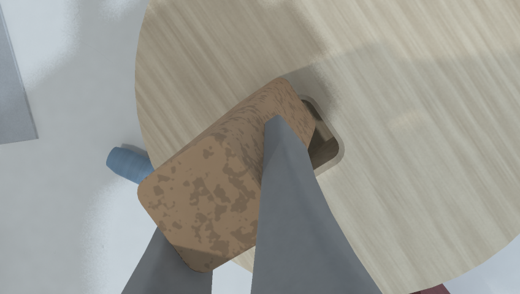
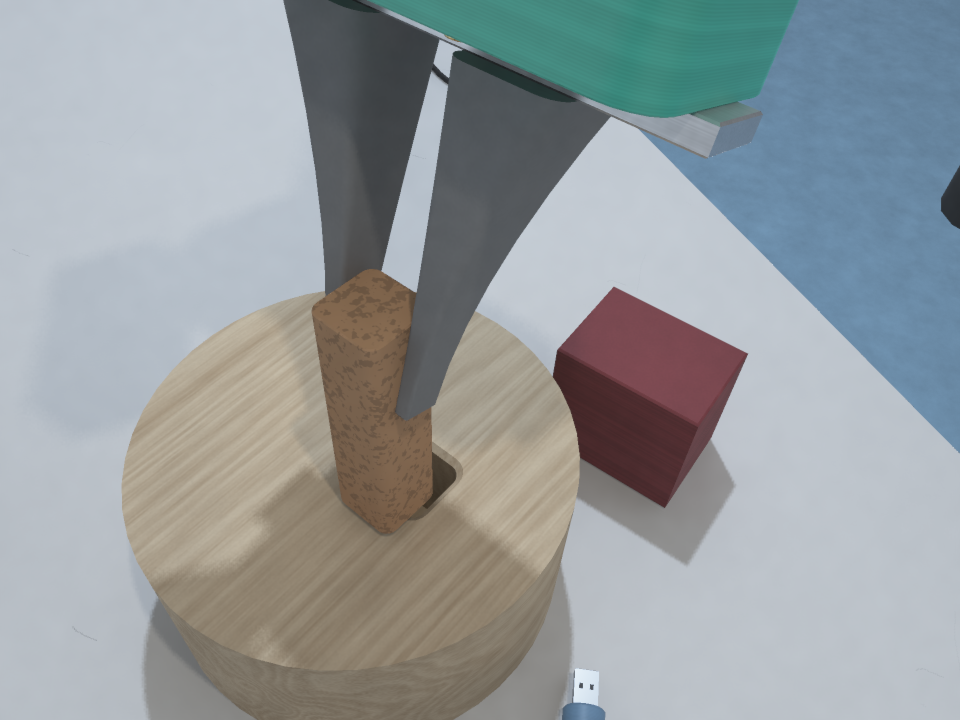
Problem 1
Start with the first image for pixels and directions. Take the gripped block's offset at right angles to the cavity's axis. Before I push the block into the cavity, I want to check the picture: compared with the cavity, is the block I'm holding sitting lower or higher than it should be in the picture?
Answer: higher

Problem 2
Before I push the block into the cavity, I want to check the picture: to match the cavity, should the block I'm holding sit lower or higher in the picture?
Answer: lower

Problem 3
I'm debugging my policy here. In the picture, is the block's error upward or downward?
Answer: Upward

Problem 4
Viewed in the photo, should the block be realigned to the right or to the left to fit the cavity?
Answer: Right

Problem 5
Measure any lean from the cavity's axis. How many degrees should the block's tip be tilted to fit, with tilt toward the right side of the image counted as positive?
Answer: 2.0°

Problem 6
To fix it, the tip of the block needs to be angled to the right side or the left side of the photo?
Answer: It needs to be angled to the right side.

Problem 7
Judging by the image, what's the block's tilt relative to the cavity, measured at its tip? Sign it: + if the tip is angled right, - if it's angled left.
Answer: -2.0°
